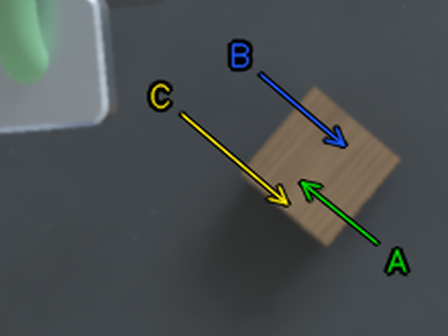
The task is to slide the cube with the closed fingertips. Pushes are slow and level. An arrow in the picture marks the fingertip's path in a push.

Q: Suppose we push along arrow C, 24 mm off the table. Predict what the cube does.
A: It slides, and turns counterclockwise by about 40° (seen from above).
